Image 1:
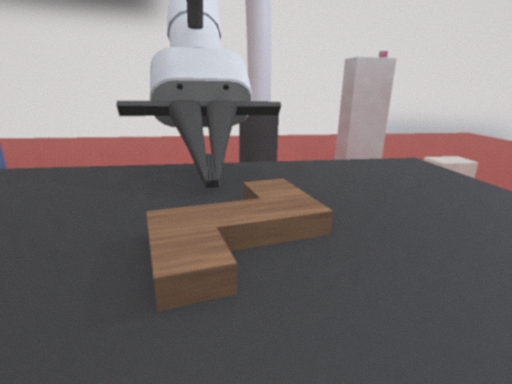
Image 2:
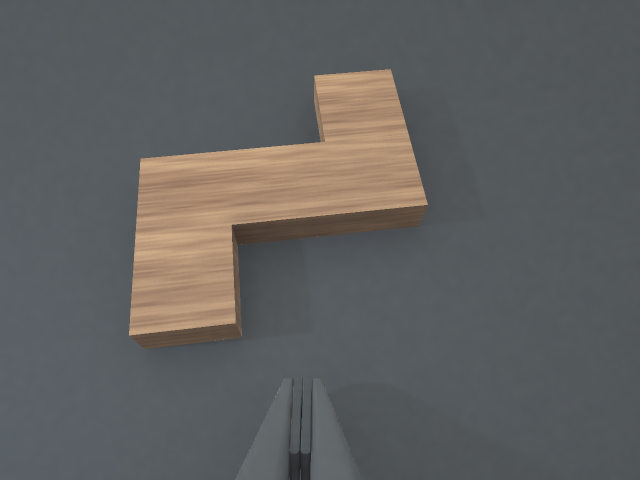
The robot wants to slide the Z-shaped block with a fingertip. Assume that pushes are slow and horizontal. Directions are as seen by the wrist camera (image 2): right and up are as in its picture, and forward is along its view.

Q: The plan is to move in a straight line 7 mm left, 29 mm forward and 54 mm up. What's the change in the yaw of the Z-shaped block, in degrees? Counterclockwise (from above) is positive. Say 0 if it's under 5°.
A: 0
